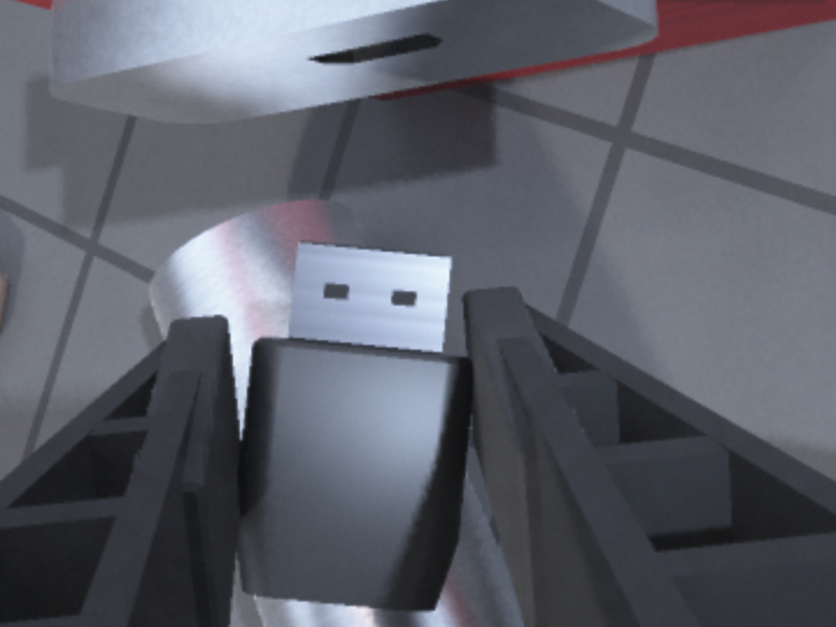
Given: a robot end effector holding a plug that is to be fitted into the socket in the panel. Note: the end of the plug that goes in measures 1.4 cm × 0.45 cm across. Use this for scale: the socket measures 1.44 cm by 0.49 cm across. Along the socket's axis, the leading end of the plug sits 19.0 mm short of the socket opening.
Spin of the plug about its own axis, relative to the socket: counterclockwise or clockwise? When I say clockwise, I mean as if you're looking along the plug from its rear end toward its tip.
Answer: clockwise
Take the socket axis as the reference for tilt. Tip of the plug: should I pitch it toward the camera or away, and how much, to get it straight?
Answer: Away, 4°
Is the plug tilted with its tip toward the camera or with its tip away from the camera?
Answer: It's tilted 4° with its tip toward the camera.
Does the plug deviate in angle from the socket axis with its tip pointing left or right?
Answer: right
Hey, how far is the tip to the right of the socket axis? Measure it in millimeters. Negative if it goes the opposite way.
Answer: -1
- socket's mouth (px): [378, 51]
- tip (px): [374, 248]
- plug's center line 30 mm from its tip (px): [340, 582]
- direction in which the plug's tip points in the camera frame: [0.10, -0.99, 0.14]
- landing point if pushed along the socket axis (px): [371, 50]
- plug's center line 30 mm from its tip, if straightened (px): [380, 587]
